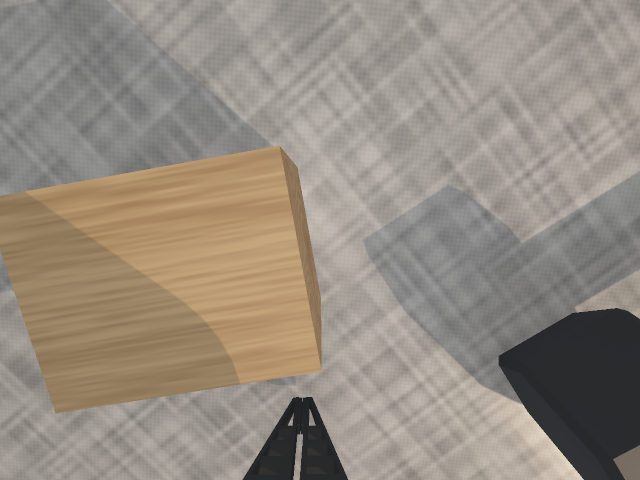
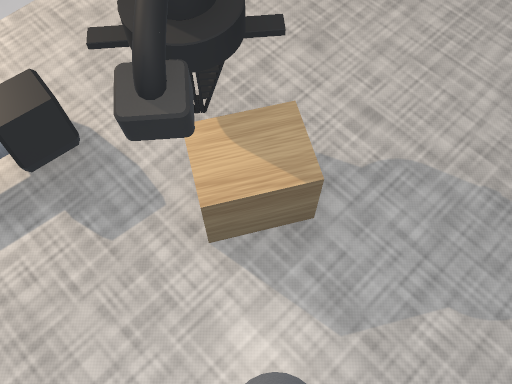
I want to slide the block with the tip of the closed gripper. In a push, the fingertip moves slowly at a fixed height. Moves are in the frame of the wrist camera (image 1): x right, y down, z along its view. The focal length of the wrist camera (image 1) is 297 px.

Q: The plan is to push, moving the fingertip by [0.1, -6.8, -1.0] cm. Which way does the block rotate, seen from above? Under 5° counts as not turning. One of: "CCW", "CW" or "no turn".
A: CCW

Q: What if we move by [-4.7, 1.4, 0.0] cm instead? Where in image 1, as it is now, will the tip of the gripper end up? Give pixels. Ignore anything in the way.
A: [208, 431]
